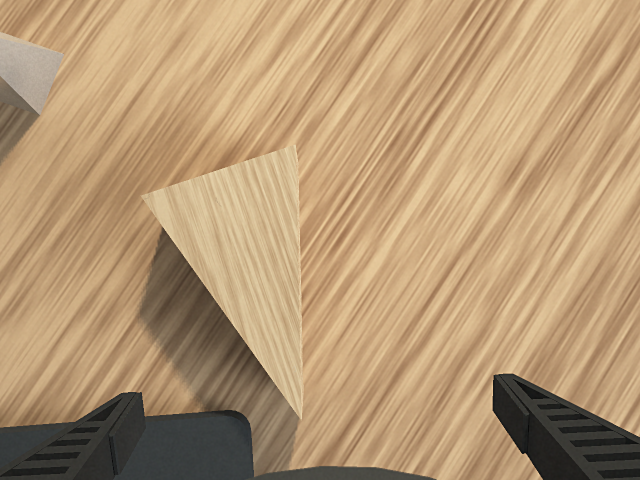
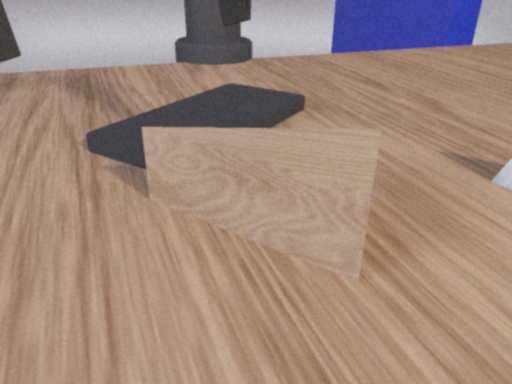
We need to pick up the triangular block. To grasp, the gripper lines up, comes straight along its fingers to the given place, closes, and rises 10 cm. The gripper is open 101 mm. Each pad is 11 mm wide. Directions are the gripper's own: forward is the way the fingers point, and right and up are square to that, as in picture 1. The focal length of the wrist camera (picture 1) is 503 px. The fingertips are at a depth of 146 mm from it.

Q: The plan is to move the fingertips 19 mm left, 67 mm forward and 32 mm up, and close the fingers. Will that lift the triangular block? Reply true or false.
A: true

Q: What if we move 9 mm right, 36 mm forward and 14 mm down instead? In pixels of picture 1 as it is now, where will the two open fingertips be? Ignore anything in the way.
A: (204, 388) and (479, 375)

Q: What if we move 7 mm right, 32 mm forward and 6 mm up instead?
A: (191, 343) and (479, 329)

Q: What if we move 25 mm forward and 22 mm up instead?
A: (161, 307) and (466, 292)

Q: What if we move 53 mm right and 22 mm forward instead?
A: (324, 366) and (624, 351)
